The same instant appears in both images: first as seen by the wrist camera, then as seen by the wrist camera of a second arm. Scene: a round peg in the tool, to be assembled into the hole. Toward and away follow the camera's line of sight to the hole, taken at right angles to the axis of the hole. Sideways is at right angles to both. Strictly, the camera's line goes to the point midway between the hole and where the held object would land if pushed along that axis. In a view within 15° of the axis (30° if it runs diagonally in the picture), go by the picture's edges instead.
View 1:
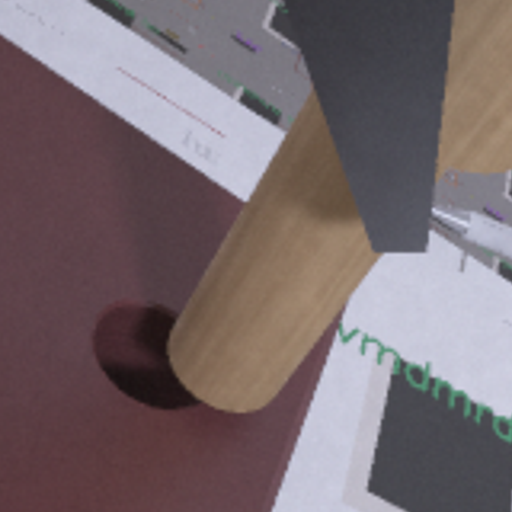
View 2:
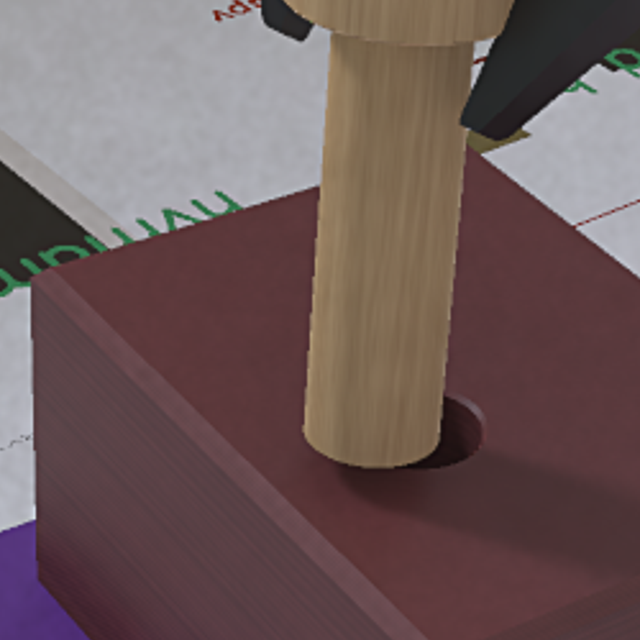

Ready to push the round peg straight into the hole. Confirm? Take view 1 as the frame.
No. Swing the round peg's tail end 4° right and 4° to the far side, pivoting on its bottom. Move the round peg 7 mm left and 3 mm to the near side. Then slide it straight in.
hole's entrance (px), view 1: (154, 354)
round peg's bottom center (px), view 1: (226, 360)
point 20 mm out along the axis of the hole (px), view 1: (233, 248)
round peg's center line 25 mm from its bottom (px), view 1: (315, 226)
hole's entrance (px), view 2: (416, 425)
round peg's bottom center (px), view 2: (371, 432)
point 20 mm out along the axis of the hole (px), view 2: (425, 264)
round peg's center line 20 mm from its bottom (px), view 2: (385, 257)
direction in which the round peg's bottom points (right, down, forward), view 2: [-0.08, 0.90, 0.42]
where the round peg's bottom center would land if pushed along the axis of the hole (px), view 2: (370, 457)
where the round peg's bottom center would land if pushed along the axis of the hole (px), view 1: (214, 374)
